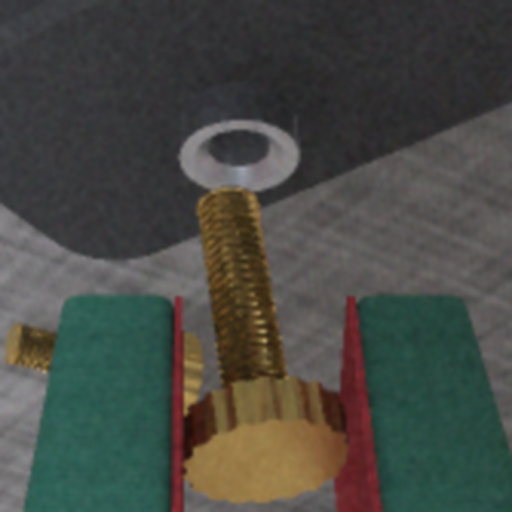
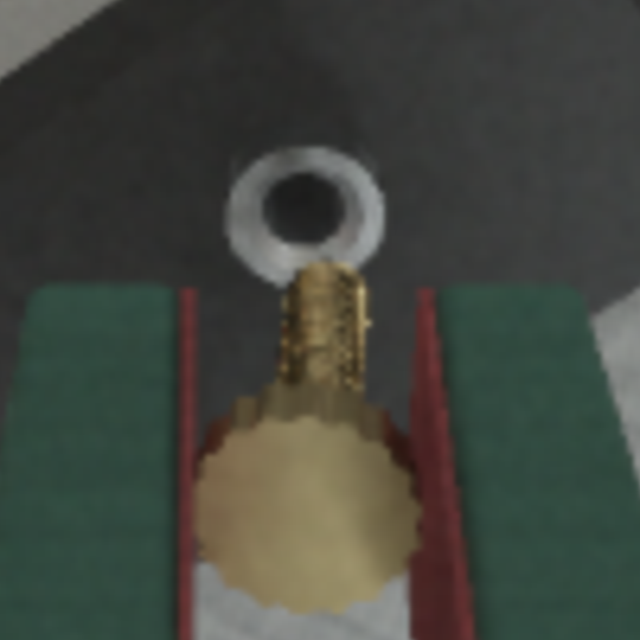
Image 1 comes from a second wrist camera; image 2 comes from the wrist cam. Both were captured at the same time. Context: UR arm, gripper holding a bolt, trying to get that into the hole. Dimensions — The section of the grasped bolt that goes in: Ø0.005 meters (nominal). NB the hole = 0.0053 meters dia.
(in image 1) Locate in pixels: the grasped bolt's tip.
(227, 203)
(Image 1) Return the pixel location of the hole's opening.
(239, 157)
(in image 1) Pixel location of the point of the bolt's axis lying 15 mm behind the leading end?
(253, 370)
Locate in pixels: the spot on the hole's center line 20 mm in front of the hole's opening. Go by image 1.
(245, 374)
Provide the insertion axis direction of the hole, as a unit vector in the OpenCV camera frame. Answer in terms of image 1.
[0.00, -0.74, 0.68]
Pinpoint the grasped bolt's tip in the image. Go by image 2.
(328, 294)
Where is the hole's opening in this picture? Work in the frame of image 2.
(304, 218)
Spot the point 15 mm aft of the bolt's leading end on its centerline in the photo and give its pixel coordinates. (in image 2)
(312, 435)
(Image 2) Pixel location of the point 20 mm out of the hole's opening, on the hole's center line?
(321, 391)
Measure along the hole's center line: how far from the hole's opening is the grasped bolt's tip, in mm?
6.0 mm
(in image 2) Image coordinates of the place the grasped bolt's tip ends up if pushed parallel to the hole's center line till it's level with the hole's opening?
(322, 246)
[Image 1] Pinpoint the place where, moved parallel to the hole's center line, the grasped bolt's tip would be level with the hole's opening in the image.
(225, 142)
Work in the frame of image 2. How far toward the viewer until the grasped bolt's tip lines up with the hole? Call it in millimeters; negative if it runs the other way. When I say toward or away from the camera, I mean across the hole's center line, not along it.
2.1
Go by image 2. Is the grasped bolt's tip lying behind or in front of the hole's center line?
behind
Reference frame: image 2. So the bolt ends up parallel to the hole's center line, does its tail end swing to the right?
yes
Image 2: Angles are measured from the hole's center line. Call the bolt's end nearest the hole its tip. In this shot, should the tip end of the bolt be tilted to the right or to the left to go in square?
It should be tilted to the left.
